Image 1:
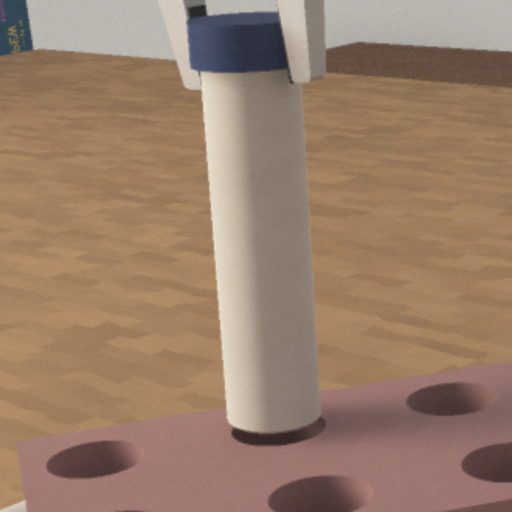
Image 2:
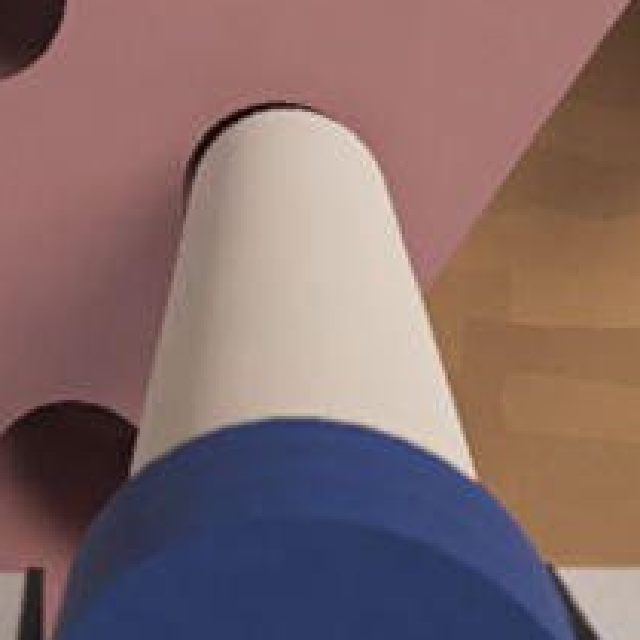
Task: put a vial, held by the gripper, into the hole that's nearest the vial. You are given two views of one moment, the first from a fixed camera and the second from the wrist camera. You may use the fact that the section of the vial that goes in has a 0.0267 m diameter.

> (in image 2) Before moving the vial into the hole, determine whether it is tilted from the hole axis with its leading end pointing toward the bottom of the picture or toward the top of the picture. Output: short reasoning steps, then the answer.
Leading end at (288, 203)
50 mm back along its center line: (294, 346)
If it were straight, that would be at (300, 328)
The difference has a component of 18.4 px toward the bottom of the picture
At about 9.91 px/mm, that's 18.4 / 9.91 = 1.9 mm
Its rear end leans asin(1.9 / 50) = 2° that way, so its leading end points toward the top of the picture
Answer: up
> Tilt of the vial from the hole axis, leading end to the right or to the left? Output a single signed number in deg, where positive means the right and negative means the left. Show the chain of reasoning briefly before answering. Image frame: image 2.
Leading end at (288, 203)
50 mm back along its center line: (294, 346)
If it were straight, that would be at (300, 328)
The difference has a component of 5.1 px to the left
At about 10.08 px/mm, that's 5.1 / 10.08 = 0.5 mm
Its rear end leans asin(0.5 / 50) = 1° that way, so its leading end points to the right
Answer: +1
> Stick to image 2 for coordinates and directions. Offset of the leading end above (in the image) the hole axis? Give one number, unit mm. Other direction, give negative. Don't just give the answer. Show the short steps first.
Leading end at (288, 203), hole at (278, 198)
Gap along the axis ≈ 2.6 mm
Pushed straight in, it lands at (288, 199)
Its miss has a component of 0.6 px toward the bottom of the picture
Scale that way ≈ 7.1 px/mm
Offset = 0.6 / 7.1 = 0.1 mm
Answer: -0.1
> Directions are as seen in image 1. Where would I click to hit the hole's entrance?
(278, 428)
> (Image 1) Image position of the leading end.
(274, 418)
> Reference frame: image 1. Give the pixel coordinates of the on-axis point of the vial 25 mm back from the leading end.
(269, 335)
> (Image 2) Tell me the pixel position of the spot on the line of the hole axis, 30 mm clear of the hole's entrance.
(282, 261)
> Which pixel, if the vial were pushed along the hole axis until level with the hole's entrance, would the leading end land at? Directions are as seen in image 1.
(275, 427)
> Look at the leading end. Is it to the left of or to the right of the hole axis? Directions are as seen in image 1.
left
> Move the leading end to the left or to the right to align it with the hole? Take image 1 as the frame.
right
